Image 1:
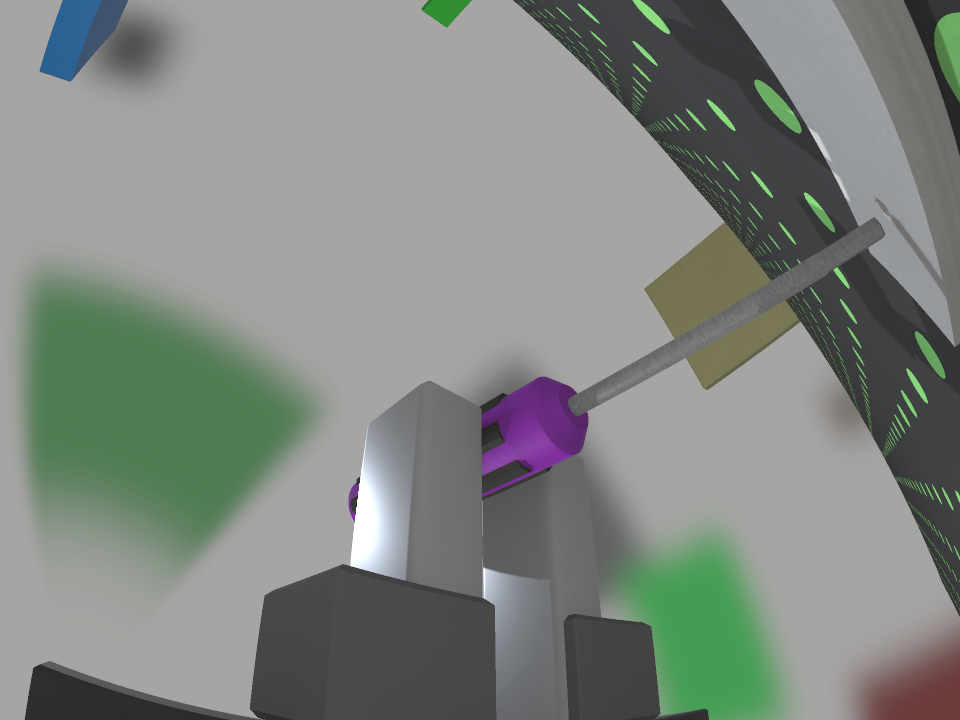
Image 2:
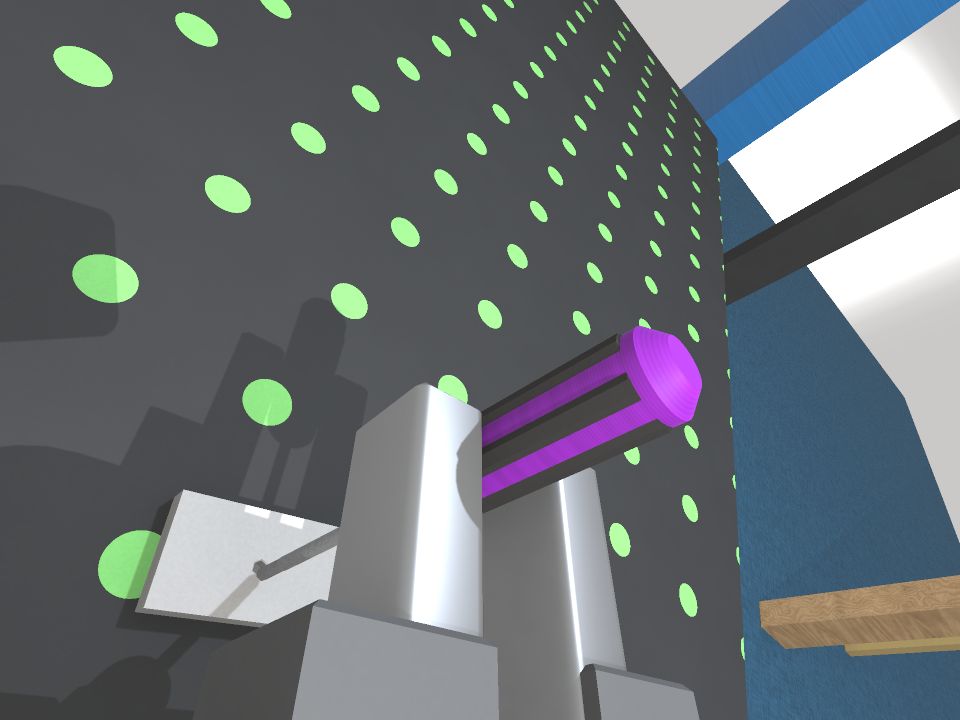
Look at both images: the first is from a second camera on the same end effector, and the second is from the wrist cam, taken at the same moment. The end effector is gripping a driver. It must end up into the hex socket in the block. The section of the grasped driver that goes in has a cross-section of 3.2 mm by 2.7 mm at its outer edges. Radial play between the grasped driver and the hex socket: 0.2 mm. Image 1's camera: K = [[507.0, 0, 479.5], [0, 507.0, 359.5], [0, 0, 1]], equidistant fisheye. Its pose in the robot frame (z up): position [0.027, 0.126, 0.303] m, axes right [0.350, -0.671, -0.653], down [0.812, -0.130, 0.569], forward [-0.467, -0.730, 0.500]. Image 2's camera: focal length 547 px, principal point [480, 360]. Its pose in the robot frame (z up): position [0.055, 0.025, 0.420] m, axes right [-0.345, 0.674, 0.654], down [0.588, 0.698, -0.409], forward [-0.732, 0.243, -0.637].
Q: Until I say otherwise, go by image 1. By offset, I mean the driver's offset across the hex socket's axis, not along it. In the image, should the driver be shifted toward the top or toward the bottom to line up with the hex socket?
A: Toward the top
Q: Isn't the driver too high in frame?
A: No
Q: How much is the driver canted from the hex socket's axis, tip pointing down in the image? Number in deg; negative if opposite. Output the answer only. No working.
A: 7
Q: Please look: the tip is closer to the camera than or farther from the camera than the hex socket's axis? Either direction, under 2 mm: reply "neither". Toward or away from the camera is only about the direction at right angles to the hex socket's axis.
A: neither
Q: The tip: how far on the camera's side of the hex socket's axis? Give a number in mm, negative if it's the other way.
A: 1.3
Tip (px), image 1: [879, 226]
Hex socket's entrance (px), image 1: [883, 209]
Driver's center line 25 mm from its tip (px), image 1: [731, 318]
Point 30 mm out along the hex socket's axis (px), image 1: [722, 339]
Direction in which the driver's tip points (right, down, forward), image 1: [0.70, -0.47, -0.53]
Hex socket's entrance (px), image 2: [260, 567]
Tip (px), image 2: [262, 574]
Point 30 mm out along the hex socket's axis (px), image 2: [318, 543]
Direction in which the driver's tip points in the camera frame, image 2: [-0.70, 0.46, 0.54]
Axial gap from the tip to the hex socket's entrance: 2.4 mm
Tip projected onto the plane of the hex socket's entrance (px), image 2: [258, 576]
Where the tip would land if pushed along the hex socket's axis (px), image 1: [891, 216]
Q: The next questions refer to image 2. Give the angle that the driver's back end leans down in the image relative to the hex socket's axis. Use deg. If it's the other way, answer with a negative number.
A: -3
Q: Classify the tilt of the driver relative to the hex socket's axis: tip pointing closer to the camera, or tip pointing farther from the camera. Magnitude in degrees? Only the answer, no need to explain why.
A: 6° closer
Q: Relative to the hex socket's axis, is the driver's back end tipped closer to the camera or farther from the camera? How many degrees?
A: 6° farther
